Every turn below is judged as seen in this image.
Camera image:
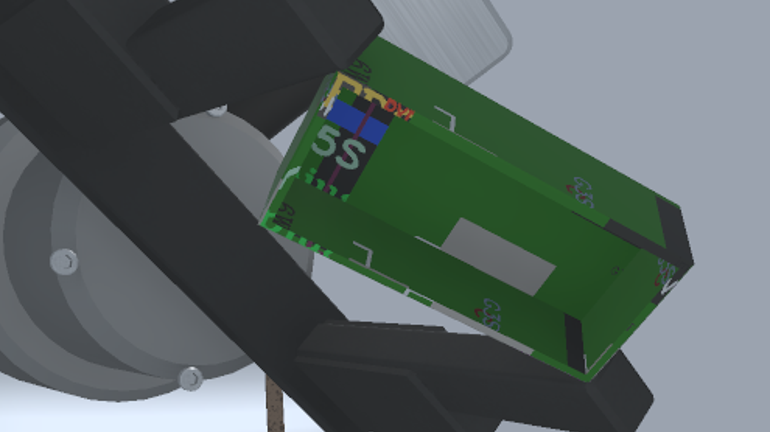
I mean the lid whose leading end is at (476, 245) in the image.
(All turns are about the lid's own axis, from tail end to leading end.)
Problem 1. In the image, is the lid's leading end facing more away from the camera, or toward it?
Toward
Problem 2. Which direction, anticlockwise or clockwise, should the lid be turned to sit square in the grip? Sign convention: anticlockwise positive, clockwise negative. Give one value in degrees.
-26
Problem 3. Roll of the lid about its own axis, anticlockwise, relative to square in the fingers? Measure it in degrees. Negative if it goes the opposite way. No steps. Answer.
+26
